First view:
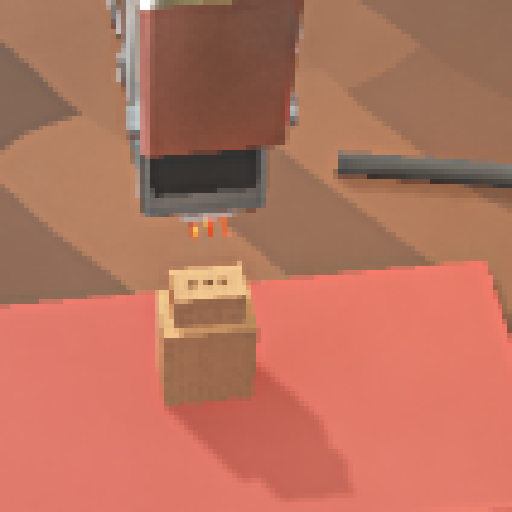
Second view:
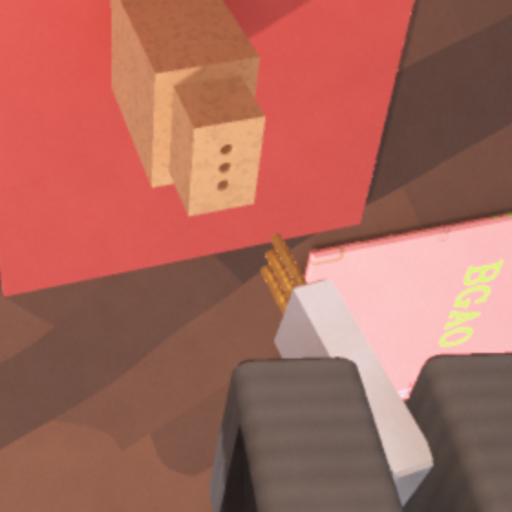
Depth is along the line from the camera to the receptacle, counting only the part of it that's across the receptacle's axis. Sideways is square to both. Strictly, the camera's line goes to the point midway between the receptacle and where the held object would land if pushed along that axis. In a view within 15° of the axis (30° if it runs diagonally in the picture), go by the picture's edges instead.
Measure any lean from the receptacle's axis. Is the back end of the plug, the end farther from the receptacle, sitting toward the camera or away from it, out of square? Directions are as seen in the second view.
Away from it
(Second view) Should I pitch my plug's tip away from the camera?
Yes.
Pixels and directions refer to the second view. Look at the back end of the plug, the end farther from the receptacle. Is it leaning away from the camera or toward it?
Away
